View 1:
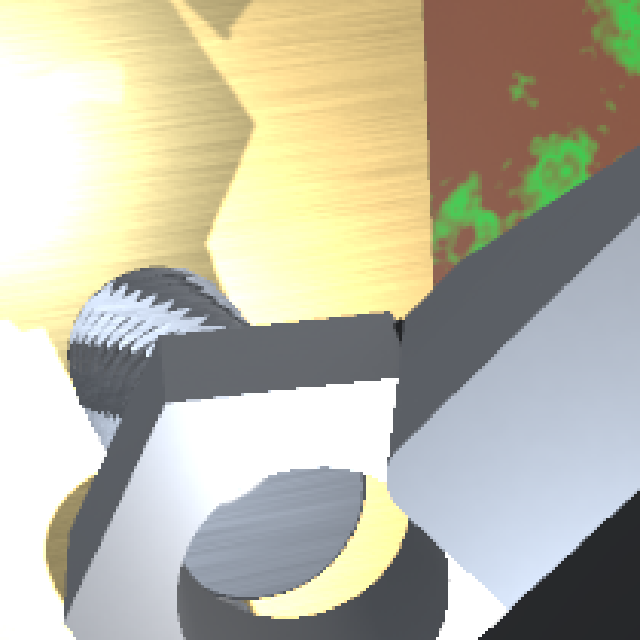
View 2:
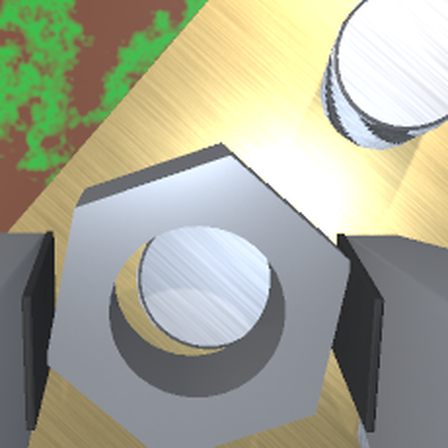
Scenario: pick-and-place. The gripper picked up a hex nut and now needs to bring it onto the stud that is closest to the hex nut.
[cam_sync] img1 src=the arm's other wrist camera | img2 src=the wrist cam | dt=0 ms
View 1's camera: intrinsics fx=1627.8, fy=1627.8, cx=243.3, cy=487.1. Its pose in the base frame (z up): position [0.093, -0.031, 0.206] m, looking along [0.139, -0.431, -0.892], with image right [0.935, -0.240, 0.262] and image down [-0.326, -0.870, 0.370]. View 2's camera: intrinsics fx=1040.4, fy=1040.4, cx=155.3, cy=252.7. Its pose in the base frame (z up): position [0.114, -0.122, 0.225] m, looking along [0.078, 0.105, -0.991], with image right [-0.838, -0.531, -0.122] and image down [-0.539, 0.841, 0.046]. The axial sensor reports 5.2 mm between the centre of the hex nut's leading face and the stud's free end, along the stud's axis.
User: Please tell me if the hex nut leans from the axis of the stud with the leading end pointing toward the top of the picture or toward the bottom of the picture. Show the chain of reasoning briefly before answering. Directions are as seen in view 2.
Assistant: Leading end at (192, 280)
20 mm back along its center line: (197, 312)
If it were straight, that would be at (179, 291)
The difference has a component of 21.1 px toward the bottom of the picture
At about 7.22 px/mm, that's 21.1 / 7.22 = 2.9 mm
Its tail end leans asin(2.9 / 20) = 8° that way, so its leading end points toward the top of the picture
Answer: up
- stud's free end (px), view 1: (262, 502)
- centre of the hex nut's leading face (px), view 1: (290, 507)
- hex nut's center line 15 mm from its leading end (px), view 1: (307, 569)
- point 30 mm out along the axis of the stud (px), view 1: (356, 633)
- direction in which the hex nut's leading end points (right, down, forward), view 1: [-0.08, -0.37, 0.93]
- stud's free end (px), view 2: (207, 279)
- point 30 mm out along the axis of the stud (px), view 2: (191, 295)
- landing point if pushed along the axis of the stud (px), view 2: (195, 278)
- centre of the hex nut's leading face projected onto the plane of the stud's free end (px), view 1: (275, 488)
